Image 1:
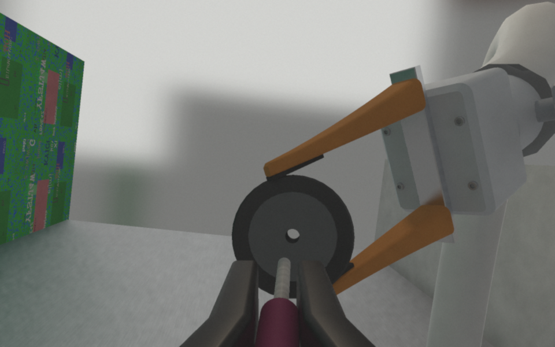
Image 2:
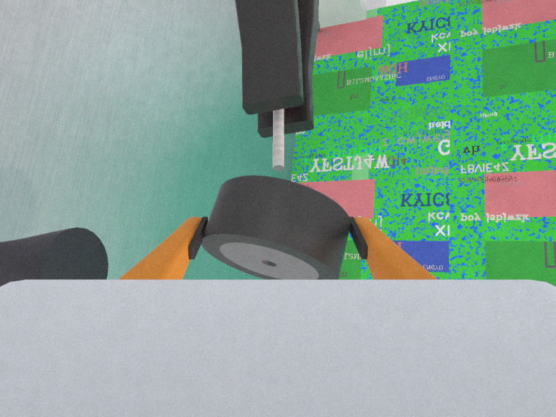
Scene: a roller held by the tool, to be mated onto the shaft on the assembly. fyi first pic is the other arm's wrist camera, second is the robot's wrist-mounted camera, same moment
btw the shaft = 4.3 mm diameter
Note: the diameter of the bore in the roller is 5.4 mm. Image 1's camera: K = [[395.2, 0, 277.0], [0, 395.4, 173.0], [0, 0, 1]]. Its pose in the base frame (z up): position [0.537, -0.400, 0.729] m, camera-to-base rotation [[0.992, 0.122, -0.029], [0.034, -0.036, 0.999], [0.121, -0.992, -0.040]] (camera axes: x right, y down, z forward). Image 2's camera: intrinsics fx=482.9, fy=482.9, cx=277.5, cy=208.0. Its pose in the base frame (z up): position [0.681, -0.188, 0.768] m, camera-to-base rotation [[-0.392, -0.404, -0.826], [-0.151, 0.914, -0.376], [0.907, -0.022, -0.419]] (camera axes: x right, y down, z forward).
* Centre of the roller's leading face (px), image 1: (292, 236)
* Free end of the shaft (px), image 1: (284, 263)
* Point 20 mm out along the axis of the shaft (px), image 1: (286, 241)
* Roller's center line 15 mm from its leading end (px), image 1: (293, 233)
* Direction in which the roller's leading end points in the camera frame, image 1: [-0.07, -0.08, -0.99]
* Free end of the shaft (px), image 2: (278, 168)
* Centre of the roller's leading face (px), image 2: (284, 208)
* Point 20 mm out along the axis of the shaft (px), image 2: (278, 217)
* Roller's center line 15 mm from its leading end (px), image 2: (273, 247)
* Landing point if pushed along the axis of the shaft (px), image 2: (284, 163)
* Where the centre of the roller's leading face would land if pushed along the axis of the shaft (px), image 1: (291, 255)
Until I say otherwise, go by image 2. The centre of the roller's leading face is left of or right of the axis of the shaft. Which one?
Right
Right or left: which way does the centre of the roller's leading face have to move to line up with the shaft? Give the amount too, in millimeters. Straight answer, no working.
2 mm left
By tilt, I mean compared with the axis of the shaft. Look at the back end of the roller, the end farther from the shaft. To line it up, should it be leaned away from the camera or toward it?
Toward it
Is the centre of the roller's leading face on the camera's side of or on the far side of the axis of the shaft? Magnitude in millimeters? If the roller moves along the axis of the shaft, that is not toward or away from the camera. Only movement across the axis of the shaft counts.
3 mm to the camera's side
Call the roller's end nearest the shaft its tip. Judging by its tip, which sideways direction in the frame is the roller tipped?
Right
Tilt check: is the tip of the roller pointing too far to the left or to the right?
right
